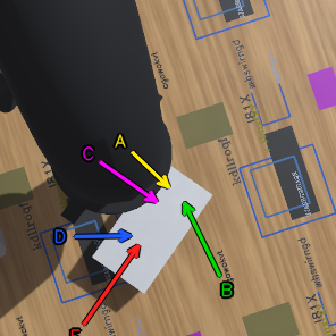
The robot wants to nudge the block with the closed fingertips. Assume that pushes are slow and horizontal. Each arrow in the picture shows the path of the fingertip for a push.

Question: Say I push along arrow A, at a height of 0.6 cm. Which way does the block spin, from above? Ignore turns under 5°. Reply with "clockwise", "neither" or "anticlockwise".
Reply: clockwise
